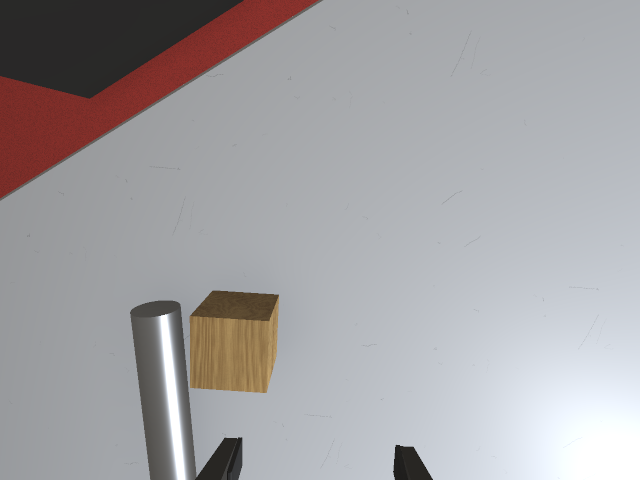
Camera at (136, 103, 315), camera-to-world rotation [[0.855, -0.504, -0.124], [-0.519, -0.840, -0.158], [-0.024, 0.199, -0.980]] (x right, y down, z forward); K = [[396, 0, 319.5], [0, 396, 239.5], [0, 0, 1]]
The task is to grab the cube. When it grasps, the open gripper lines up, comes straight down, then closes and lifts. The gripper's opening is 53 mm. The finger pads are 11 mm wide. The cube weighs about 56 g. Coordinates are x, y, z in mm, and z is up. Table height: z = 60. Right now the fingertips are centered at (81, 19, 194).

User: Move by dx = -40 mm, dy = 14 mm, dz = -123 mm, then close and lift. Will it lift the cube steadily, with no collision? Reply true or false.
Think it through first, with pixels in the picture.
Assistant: Open fingertips: (221, 326) and (301, 330)
Their height above the table: 11 mm
Way in: a finger hits the cube at (203, 358).
Answer: false

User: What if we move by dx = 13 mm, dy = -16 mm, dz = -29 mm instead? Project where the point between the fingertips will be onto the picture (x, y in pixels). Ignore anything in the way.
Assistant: (367, 419)

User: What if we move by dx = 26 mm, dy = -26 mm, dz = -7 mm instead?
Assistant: (414, 462)
